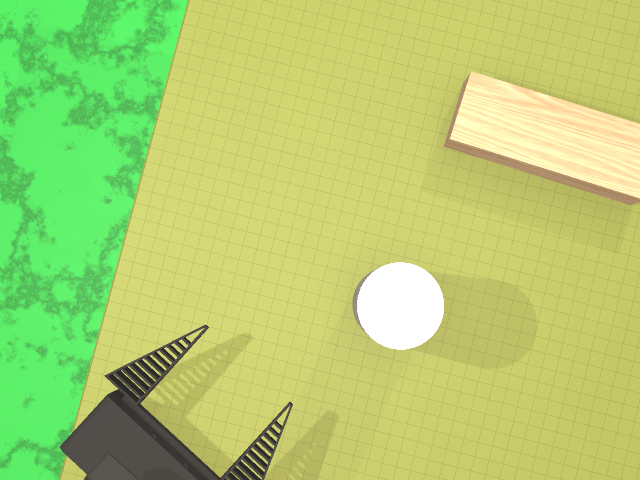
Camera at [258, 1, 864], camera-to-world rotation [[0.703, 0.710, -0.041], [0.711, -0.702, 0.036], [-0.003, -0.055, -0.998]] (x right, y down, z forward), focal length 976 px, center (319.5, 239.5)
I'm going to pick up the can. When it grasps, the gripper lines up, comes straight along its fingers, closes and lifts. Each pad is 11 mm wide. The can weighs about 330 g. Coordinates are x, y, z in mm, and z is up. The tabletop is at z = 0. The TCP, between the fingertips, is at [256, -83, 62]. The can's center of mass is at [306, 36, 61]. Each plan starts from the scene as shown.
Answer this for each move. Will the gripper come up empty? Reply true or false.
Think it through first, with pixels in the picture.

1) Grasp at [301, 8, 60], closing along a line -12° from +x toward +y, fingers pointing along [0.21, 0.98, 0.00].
Open fingertips: [337, 278] and [396, 371]
Their height above the table: 60 mm
Way in: clear.
The fingers overlap it by 5 mm from their tips.
They meet a corner or a slope.
That's too steep for friction to hold.
Answer: true

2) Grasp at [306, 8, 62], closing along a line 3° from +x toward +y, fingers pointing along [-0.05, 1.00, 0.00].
Open fingertips: [330, 292] and [411, 366]
Their height above the table: 62 mm
Way in: clear.
The fingers overlap it by 5 mm from their tips.
They only catch its edge, so the first finger pushes it aside.
Answer: true

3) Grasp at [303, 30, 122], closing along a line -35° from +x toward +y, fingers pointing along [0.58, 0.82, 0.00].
Open fingertips: [381, 250] and [401, 367]
Their height above the table: 122 mm
Way in: clear.
The fingers overlap it by 26 mm from their tips.
Width at the pads: 63 mm
Once gripped, the pads press on it about 15° from head-on.
Weight: about 330 g
Center of mass: [394, 304]
The pads can hold that.
Answer: false

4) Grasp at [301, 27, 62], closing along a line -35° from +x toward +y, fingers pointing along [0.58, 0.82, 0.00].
Open fingertips: [373, 255] and [392, 363]
Their height above the table: 62 mm
Way in: clear.
The fingers overlap it by 23 mm from their tips.
Width at the pads: 61 mm
Once gripped, the pads press on it about 20° from head-on.
Weight: about 330 g
Center of mass: [394, 304]
The pads can hold that.
Answer: false

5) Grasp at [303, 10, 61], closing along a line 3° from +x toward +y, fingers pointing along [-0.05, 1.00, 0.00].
Open fingertips: [328, 288] and [410, 362]
Their height above the table: 61 mm
Way in: clear.
The fingers overlap it by 7 mm from their tips.
They meet a corner or a slope.
That's too steep for friction to hold.
Answer: true
